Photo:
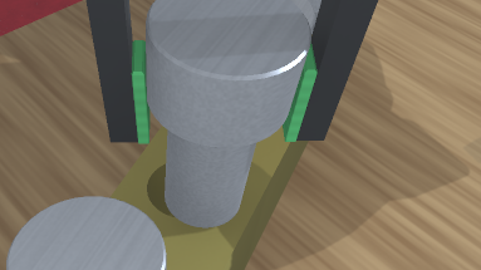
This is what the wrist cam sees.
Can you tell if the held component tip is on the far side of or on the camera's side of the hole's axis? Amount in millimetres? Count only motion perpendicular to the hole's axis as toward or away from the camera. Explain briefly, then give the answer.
Tip at (202, 199), hole at (186, 188)
Gap along the axis ≈ 0.6 mm
Pushed straight in, it lands at (202, 201)
Its miss has a component of 12.3 px towards the camera
Scale that way ≈ 2.87 px/mm
Offset = 12.3 / 2.87 = 4.3 mm
=> Camera's side, 4.3 mm
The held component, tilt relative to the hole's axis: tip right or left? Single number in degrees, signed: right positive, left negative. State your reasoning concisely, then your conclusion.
Tip at (202, 199)
30 mm back along its center line: (216, 104)
If it were straight, that would be at (209, 102)
The difference has a component of 7.0 px right
At about 4.83 px/mm, that's 7.0 / 4.83 = 1.4 mm
Its top leans asin(1.4 / 30) = 3° that way, so its tip points left
=> -3
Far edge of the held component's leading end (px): (203, 174)
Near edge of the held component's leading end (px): (201, 226)
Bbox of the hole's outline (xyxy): [147, 159, 225, 218]
